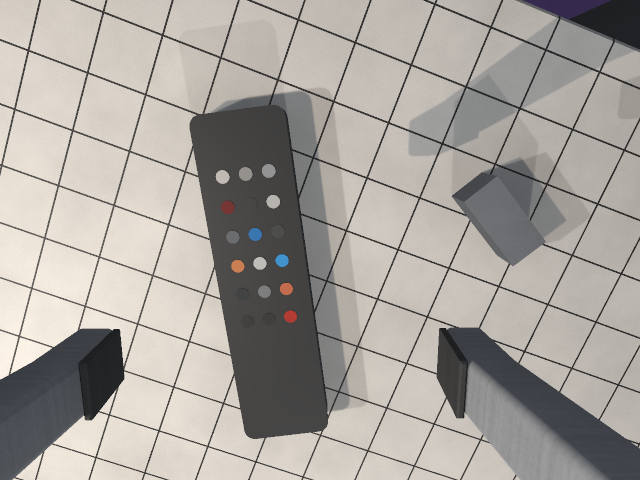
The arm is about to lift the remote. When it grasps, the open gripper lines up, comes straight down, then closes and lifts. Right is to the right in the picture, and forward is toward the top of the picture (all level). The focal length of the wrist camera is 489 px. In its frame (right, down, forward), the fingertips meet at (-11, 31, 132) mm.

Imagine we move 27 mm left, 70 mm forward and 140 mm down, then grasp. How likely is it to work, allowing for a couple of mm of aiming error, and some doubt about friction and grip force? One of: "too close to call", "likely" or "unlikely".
too close to call

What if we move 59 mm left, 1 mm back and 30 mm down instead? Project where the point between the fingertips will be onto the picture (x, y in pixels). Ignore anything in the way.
(109, 316)

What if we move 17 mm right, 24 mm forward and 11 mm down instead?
(342, 258)

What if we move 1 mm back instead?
(280, 357)

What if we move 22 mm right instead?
(363, 353)

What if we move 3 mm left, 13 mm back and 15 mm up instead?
(265, 428)

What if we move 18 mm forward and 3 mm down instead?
(278, 287)

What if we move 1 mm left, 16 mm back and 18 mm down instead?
(280, 375)

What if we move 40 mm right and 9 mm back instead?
(426, 383)
